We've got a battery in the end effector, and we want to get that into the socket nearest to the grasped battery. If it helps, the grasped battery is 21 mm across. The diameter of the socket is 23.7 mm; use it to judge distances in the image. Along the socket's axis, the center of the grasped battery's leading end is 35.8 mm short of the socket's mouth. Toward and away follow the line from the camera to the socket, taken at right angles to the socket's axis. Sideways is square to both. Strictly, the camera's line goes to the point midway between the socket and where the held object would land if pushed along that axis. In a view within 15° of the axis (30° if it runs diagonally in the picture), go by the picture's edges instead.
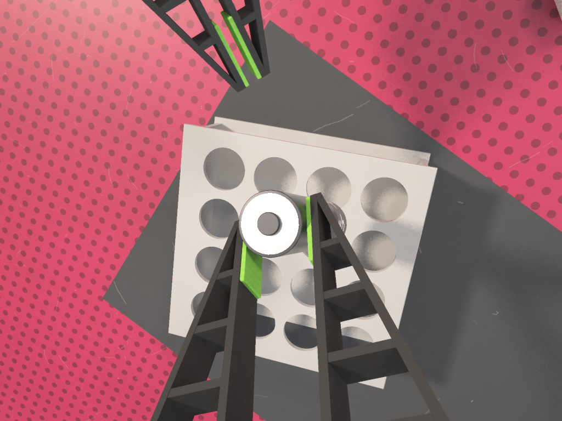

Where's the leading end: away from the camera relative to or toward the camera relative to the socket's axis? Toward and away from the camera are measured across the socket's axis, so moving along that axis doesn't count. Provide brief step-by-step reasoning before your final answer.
Leading end at (323, 224), socket at (328, 189)
Gap along the axis ≈ 35.8 mm
Pushed straight in, it lands at (333, 203)
Its miss has a component of 10.6 px away from the camera
Scale that way ≈ 1.85 px/mm
Offset = 10.6 / 1.85 = 5.7 mm
Final answer: Away

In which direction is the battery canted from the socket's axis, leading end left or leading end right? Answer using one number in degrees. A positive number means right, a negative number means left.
13

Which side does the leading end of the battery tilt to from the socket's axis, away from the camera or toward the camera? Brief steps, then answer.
Leading end at (323, 224)
50 mm back along its center line: (289, 223)
If it were straight, that would be at (303, 266)
The difference has a component of 28.3 px toward the camera
At about 2.64 px/mm, that's 28.3 / 2.64 = 10.7 mm
Its rear end leans asin(10.7 / 50) = 12° that way, so its leading end points away from the camera
Final answer: Away

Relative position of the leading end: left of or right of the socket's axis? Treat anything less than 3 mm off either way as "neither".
Right
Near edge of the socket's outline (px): (338, 169)
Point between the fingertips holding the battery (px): (283, 217)
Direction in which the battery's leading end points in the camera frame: [0.32, 0.03, 0.95]
